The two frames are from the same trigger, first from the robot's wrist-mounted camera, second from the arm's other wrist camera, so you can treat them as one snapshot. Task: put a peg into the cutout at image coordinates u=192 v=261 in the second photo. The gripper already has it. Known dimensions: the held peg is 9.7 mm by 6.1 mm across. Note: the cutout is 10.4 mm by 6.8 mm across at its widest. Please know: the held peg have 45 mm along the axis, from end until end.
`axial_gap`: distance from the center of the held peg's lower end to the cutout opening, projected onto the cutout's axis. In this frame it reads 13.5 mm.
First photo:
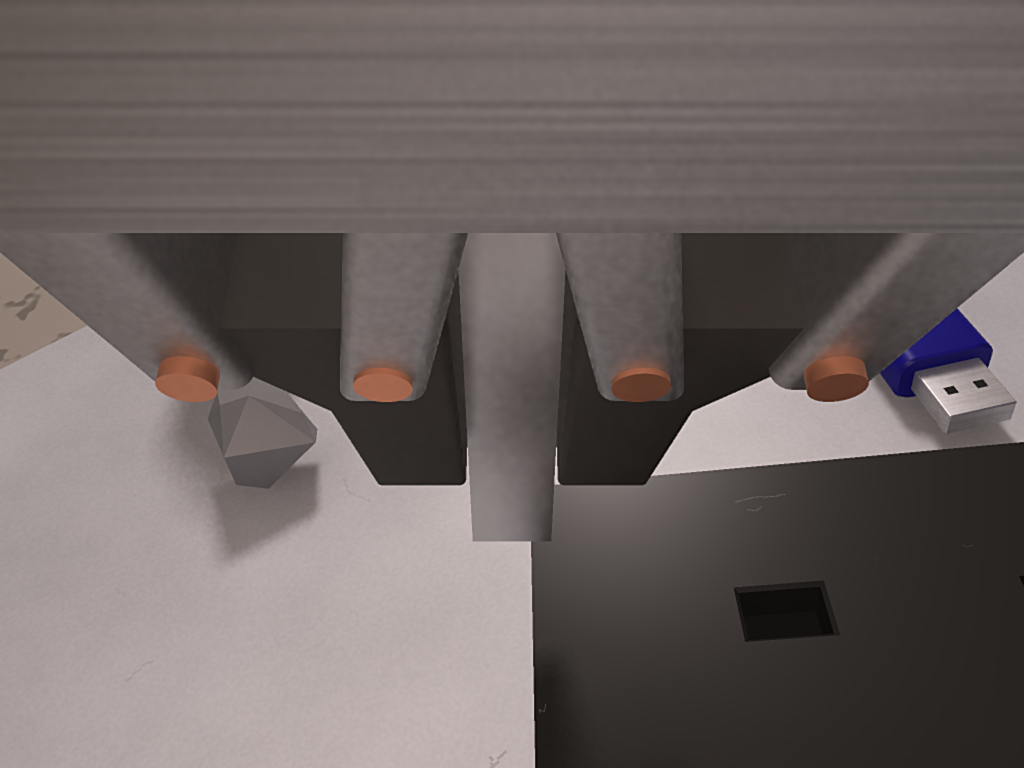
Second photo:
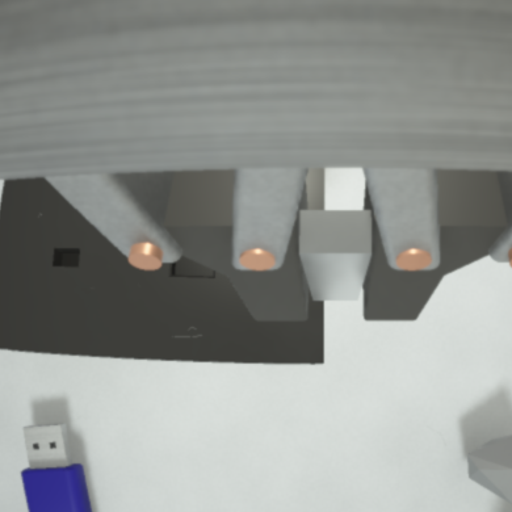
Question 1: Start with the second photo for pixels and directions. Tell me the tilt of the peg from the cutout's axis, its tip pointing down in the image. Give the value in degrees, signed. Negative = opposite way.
1
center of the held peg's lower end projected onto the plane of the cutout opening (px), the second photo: (327, 295)
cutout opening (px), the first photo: (785, 610)
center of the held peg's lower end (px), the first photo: (511, 521)
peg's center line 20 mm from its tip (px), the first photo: (511, 410)
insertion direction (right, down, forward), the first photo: [0.14, 0.72, 0.68]
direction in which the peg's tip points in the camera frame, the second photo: [0.00, 0.21, 0.98]

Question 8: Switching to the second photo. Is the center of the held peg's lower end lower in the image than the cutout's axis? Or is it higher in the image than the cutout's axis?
lower
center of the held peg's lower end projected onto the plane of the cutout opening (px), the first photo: (526, 581)
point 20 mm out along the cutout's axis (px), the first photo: (798, 513)
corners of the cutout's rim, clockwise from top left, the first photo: (738, 590), (820, 584), (834, 631), (748, 637)

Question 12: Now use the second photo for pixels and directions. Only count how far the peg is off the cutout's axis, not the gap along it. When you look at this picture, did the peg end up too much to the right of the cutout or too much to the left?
right

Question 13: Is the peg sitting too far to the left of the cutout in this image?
No
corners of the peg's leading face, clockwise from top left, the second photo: (313, 272), (357, 272), (357, 300), (313, 300)

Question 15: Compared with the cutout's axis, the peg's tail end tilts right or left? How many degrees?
8° left

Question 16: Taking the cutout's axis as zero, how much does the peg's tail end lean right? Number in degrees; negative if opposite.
-8
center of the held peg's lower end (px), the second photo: (335, 286)

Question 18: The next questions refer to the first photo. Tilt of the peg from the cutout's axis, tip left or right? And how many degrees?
8° left

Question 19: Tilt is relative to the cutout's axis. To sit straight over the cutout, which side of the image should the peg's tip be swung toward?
Right
